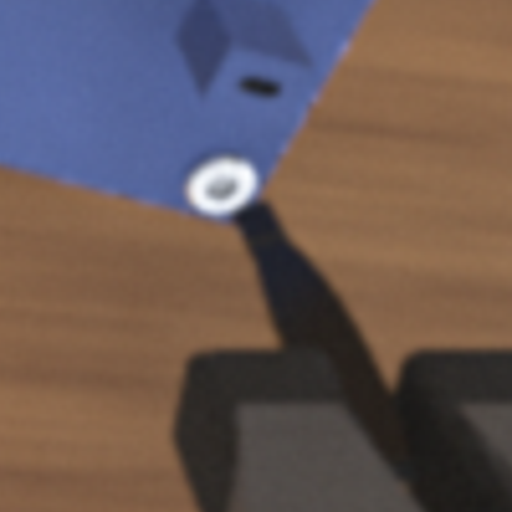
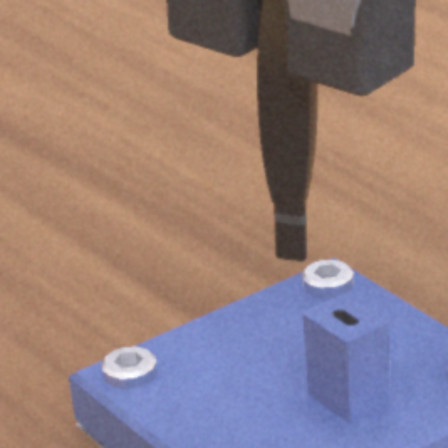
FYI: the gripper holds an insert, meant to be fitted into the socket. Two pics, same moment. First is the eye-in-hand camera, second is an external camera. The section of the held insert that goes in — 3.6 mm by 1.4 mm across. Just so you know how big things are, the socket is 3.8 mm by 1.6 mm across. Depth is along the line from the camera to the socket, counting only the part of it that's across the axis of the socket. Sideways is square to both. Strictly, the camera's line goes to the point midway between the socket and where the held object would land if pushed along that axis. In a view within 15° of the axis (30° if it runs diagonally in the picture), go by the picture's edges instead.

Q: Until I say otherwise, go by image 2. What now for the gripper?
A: Swing the insert's tail end 2 deg left, pivoting on its tip. Turn it 37 deg clockwise, as seen from its tail end. Shift the insert 0.56 cm right and 0.32 cm away from the camera. Then guide it straight in.
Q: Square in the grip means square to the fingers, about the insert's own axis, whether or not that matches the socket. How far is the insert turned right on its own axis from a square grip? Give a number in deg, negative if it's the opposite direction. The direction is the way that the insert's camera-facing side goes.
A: 21
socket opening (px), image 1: [260, 87]
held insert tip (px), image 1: [250, 209]
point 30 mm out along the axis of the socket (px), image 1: [369, 304]
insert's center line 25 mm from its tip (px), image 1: [353, 407]
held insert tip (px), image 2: [291, 257]
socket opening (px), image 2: [345, 317]
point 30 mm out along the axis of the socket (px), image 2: [332, 75]
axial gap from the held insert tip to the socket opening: 1.02 cm
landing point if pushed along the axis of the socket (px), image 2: [296, 335]
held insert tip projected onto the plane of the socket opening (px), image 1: [220, 142]
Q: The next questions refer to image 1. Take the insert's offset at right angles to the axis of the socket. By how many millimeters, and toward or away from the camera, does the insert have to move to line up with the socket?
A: 4.0 mm toward the camera.
